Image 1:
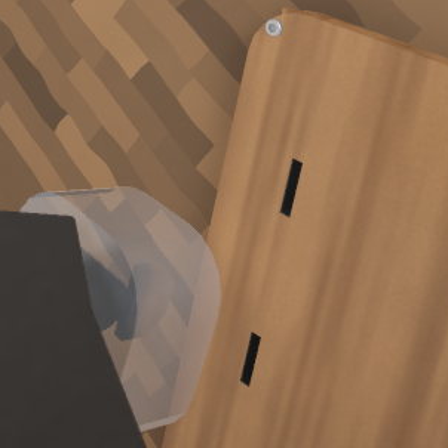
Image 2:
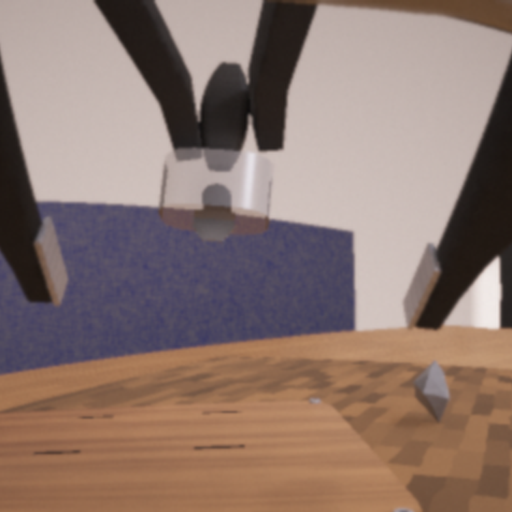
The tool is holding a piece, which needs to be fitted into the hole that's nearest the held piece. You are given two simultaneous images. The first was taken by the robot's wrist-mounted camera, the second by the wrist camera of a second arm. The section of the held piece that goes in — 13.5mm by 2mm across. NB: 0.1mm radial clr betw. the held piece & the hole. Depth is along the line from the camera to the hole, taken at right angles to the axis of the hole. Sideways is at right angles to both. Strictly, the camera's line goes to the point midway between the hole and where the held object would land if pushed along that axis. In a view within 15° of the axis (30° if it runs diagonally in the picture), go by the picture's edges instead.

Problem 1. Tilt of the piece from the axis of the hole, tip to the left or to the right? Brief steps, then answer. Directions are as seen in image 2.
Tip at (212, 240)
50 mm back along its center line: (225, 108)
If it were straight, that would be at (206, 99)
The difference has a component of 19.3 px to the right
At about 2.95 px/mm, that's 19.3 / 2.95 = 6.5 mm
Its rear end leans asin(6.5 / 50) = 7° that way, so its tip points to the left
So: Left

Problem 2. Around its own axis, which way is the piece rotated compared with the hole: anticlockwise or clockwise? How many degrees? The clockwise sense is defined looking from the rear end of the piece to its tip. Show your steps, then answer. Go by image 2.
Across its tip, its midline runs from (202, 239) to (221, 241)
Matched to the hole, that would run from (202, 239) to (221, 241)
So it's rolled about 0°
So: 0°

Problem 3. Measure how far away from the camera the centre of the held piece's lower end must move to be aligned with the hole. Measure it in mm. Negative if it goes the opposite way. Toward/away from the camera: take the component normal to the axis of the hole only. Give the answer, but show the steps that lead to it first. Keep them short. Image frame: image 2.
Image 2: tip at (212, 240), hole at (221, 412)
Image 1: tip at (168, 296), hole at (291, 188)
Let g be the gap along the axis, d the offset away from image 2's camera, and s the offset to the right in image 2
s ≈ -1.0 mm
In image 2 it looks 56.6 mm out along the axis: 0.98 g + 0.2 d = 56.6
In image 1 it looks 8.1 mm across the axis (down is positive): -0.72 d - 0.7 s = 8.1
Solving: g = 59.9 mm, d = -10.3 mm
So: 10.3

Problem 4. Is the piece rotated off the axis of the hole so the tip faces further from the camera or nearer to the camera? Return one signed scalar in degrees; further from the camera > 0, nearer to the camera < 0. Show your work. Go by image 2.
If it were straight, the piece would be seen about 96° from end-on
It's seen about 105° from end-on
Its rear end leans 105 - 96 = 9° further from the camera, so its tip points nearer to the camera
So: -9

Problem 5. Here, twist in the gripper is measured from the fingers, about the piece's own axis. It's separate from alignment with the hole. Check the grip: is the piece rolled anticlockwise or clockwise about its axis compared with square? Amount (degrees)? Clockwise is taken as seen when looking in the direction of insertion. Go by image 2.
Anticlockwise, 1°
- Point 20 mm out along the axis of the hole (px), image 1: (243, 209)
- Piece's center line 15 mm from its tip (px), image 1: (107, 306)
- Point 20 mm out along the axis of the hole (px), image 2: (219, 356)
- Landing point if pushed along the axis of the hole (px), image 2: (219, 418)
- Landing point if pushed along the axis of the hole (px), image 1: (331, 212)

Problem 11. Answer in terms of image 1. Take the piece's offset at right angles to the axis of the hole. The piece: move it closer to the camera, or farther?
Farther

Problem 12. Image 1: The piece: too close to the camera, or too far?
Too close
